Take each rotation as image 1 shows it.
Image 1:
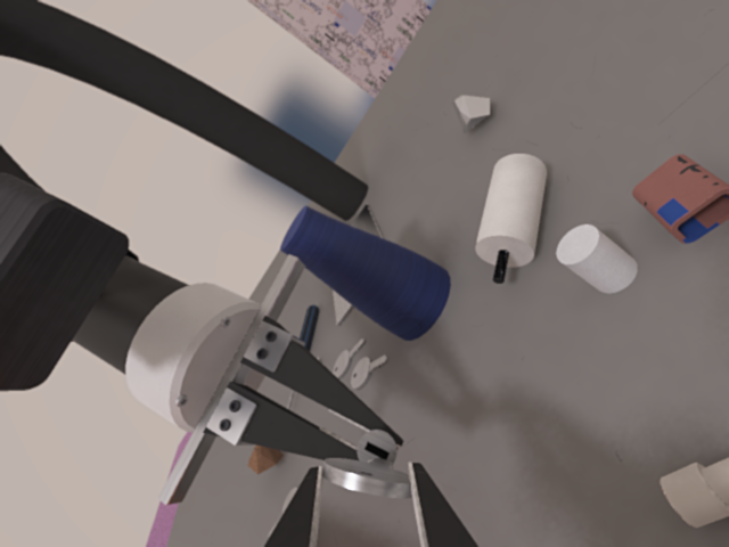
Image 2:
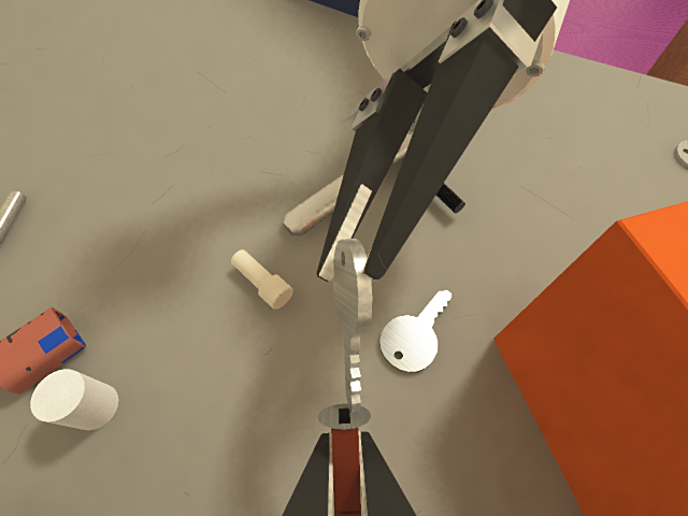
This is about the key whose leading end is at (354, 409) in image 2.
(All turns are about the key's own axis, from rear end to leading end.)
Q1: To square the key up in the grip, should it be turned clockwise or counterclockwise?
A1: Counterclockwise
